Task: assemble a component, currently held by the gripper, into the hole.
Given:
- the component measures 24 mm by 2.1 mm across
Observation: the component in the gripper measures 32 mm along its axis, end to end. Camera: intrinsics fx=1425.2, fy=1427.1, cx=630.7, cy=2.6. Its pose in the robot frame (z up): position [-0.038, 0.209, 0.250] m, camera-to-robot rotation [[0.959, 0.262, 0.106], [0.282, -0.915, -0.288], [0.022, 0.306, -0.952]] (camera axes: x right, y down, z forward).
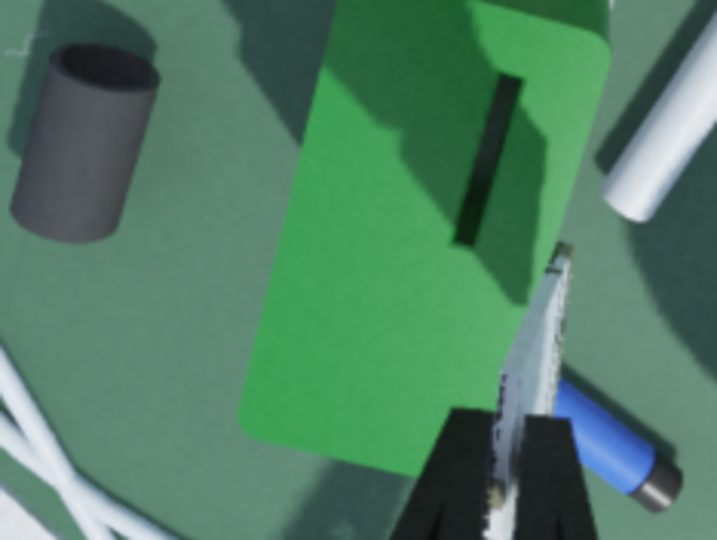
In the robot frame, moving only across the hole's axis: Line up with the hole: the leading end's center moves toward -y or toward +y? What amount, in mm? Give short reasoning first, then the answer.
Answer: Move to the right ≈ -11.1 mm, along [0.99, 0.16, 0.00]
Move away from the viewer ≈ -15.8 mm, along [0.16, -0.99, 0.00]
y: -11.1 × 0.16 + -15.8 × -0.99 = 13.9 mm
Answer: +y, 13.9 mm

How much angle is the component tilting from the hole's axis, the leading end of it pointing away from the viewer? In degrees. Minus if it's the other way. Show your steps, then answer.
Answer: If it were straight, the component would be seen about 31° from end-on
It's seen about 30° from end-on
Its tail end leans 31 - 30 = 1° toward the viewer, so its leading end points away from the viewer
Answer: 1

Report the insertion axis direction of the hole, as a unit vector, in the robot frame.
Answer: [0.00, 0.00, -1.00]

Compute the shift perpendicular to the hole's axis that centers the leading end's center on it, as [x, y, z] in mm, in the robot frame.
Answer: [-13.5, 13.8, 0.0]

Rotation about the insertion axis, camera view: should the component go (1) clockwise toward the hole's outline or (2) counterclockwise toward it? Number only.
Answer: 1

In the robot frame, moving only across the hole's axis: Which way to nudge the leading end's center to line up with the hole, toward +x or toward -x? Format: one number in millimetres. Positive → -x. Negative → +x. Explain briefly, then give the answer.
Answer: Move to the right ≈ -11.1 mm, along [0.99, 0.16, 0.00]
Move away from the viewer ≈ -15.8 mm, along [0.16, -0.99, 0.00]
x: -11.1 × 0.99 + -15.8 × 0.16 = -13.5 mm
Answer: 13.5

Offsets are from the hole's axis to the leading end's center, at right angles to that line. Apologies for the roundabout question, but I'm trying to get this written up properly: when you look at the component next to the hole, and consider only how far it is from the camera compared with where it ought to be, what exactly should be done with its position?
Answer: Move it closer to the camera
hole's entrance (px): (486, 163)
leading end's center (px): (556, 328)
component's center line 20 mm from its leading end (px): (522, 414)
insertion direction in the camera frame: [-0.02, -0.31, 0.95]
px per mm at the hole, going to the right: 7.7
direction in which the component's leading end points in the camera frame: [0.14, -0.26, 0.96]

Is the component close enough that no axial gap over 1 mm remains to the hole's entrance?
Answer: no
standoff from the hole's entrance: 12.4 mm
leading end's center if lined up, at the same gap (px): (479, 205)
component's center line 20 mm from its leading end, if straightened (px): (551, 422)
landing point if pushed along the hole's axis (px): (558, 280)
